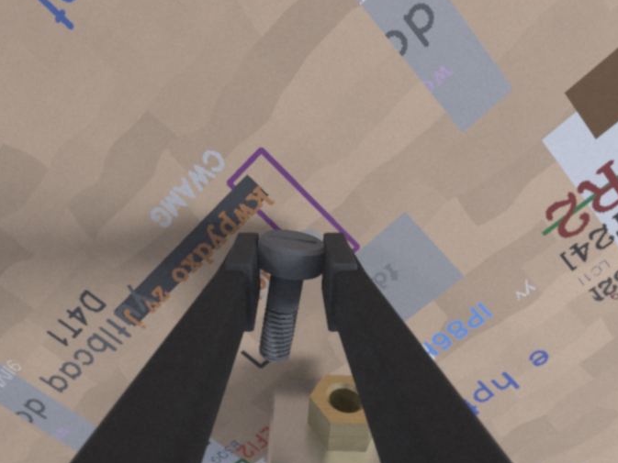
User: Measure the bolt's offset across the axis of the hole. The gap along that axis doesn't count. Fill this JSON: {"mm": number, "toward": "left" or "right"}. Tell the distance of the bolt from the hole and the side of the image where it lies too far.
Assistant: {"mm": 23, "toward": "left"}
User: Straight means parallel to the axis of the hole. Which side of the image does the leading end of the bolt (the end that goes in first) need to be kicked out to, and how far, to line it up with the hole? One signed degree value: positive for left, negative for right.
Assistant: -6°
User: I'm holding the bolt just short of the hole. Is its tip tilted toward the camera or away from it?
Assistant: Toward the camera.
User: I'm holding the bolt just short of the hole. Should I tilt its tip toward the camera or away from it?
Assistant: Away from the camera.
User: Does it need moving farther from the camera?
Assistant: Yes.
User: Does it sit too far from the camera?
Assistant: No.
